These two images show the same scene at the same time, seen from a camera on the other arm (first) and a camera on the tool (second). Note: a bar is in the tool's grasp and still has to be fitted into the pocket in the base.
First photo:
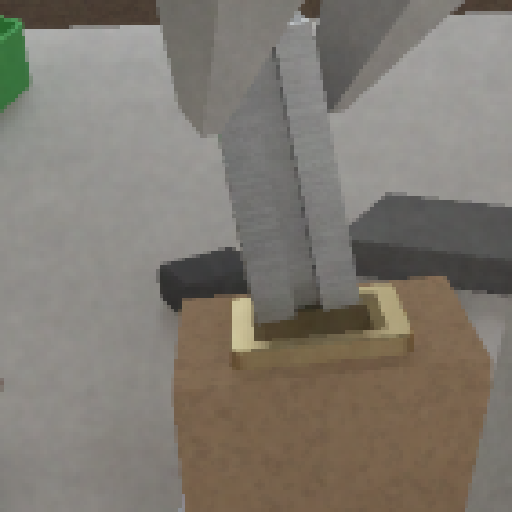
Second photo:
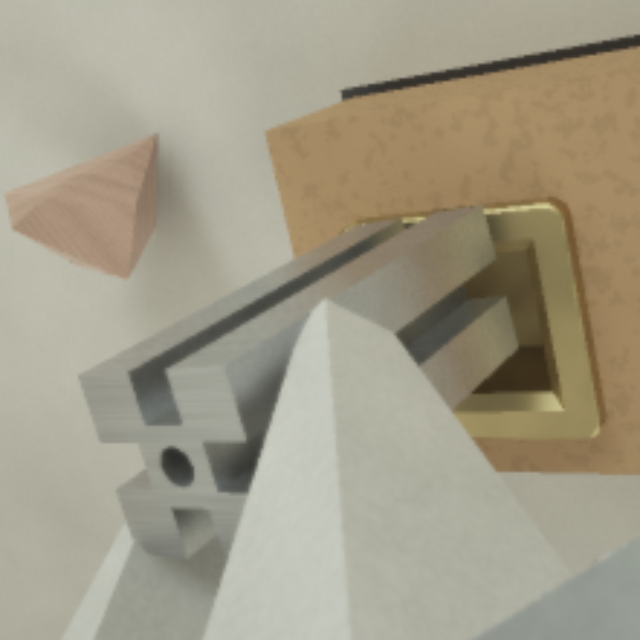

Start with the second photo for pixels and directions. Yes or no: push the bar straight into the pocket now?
No. Tilt the bar's rear end 6° right, pivoting on its tip. Twist it 4° clockwise, as seen from its rear end. Shift the bar 3.9 mm right and 6.7 mm down in the image. Then slide it straight in.
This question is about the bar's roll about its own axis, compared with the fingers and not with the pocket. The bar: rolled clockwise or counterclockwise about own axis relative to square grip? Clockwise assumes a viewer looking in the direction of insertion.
clockwise
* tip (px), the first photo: (303, 299)
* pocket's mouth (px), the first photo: (317, 315)
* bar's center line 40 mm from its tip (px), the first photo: (266, 100)
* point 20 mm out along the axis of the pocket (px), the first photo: (309, 214)
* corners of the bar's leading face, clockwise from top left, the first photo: (249, 296), (346, 276), (361, 303), (257, 325)
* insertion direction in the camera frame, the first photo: [0.05, 0.97, 0.23]
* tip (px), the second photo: (436, 284)
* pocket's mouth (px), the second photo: (464, 330)
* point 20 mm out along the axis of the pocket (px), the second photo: (407, 388)
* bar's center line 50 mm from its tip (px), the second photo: (205, 447)
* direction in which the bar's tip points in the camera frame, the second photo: [0.54, -0.29, 0.79]
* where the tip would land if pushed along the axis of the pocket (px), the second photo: (439, 281)
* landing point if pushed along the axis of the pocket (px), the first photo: (304, 305)
